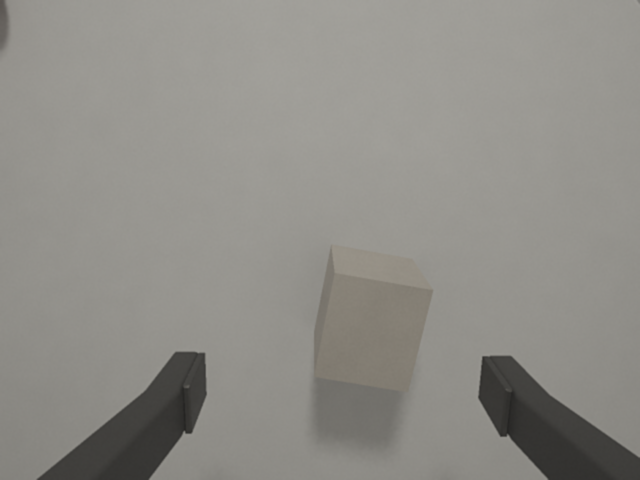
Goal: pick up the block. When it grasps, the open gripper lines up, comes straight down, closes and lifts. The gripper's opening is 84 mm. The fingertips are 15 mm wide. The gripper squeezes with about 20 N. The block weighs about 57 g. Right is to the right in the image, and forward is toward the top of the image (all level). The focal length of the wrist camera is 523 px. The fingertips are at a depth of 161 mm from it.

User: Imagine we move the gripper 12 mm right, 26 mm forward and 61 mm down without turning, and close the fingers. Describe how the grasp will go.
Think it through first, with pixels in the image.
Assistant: Open fingertips: (263, 242) and (468, 245)
Their height above the table: 14 mm
Way in: clear.
The fingers overlap it by 29 mm from their tips.
They meet a corner or a slope.
That's too steep for friction to hold.
Answer: It slips out as the fingers close.
